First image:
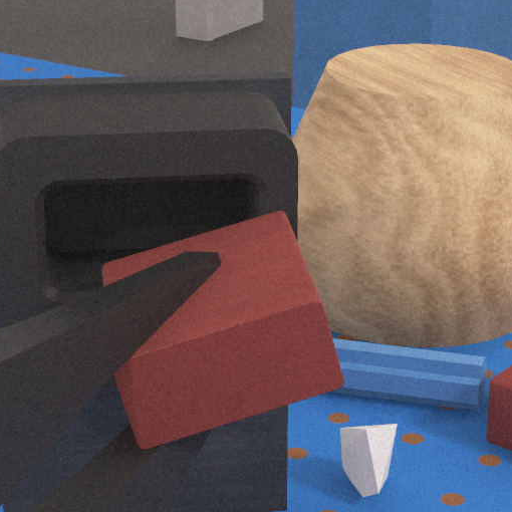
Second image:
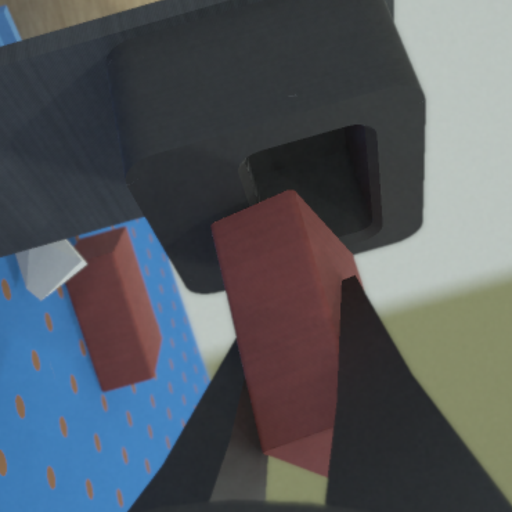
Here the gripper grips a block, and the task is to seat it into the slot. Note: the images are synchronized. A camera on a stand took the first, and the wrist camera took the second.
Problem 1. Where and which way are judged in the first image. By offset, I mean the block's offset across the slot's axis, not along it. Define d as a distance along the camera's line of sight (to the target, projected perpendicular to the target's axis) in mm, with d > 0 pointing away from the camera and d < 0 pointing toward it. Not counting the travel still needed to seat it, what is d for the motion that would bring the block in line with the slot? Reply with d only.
-11.1

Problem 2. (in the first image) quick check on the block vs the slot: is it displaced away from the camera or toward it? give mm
away from the camera, 11.1 mm

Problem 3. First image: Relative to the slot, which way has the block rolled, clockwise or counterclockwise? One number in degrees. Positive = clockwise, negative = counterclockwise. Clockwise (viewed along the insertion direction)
-15

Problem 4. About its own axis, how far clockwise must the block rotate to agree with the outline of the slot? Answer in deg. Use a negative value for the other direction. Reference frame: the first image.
+15
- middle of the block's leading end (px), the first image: (205, 276)
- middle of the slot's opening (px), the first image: (154, 238)
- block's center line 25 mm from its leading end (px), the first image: (216, 321)
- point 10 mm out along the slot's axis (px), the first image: (157, 254)
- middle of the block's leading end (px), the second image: (287, 241)
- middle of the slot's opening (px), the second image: (316, 201)
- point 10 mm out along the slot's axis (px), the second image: (328, 238)
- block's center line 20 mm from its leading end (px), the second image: (308, 317)
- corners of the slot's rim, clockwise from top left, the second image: (244, 160), (366, 126), (375, 234), (276, 261)
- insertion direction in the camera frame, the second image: [-0.22, -0.83, 0.51]
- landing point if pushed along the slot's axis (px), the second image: (284, 234)
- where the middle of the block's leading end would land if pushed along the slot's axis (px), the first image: (204, 272)
